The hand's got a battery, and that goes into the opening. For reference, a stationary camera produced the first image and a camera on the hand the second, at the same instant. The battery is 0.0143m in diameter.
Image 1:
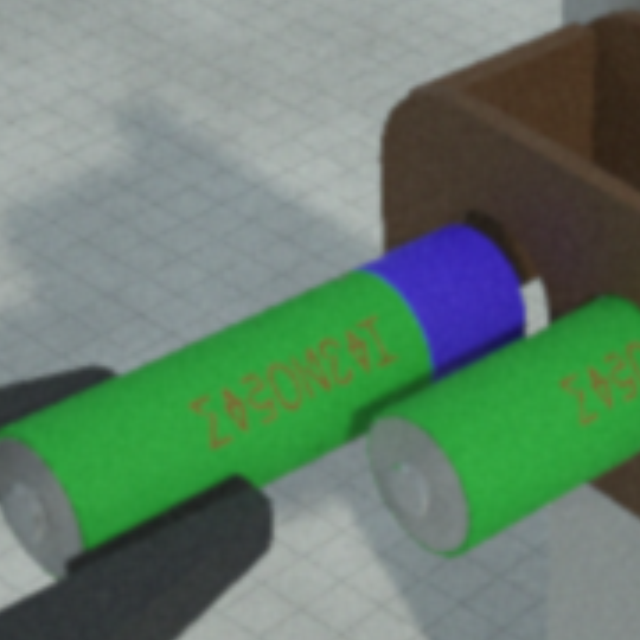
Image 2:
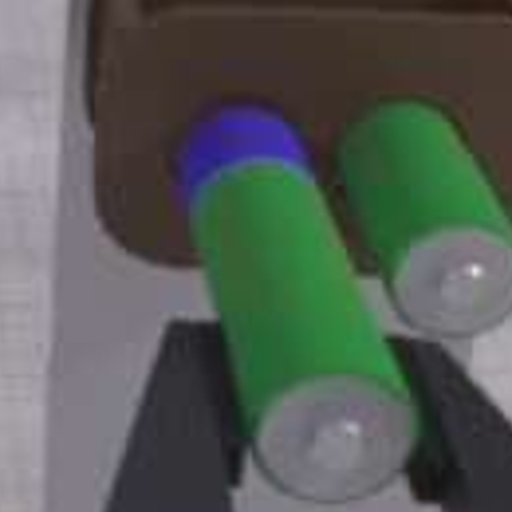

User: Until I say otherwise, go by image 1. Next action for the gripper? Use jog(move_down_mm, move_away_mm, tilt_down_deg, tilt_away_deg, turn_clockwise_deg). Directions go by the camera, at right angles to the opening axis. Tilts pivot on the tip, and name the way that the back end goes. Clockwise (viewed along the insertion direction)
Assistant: jog(-0.2, -0.2, 0, 2, 0)
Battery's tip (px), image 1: [479, 293]
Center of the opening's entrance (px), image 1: [492, 284]
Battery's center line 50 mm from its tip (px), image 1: [34, 509]
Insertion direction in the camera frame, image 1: [0.67, -0.41, 0.62]
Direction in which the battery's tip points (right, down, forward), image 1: [0.66, -0.40, 0.64]
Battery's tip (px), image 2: [238, 162]
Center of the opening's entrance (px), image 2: [236, 153]
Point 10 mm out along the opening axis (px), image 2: [249, 196]
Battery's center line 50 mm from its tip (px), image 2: [334, 439]
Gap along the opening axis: 2 mm
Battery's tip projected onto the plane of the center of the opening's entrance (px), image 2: [236, 155]
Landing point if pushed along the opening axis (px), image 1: [492, 286]
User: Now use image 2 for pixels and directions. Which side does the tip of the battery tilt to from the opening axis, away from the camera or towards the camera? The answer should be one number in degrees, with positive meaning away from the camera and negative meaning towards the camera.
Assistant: 1
